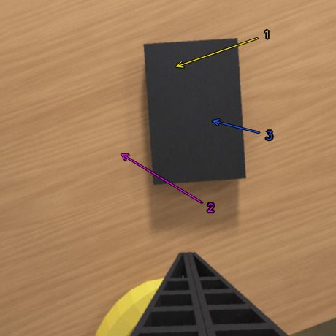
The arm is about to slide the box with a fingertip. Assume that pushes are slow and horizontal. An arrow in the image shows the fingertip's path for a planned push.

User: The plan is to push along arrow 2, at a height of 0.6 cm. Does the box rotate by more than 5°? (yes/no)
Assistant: yes
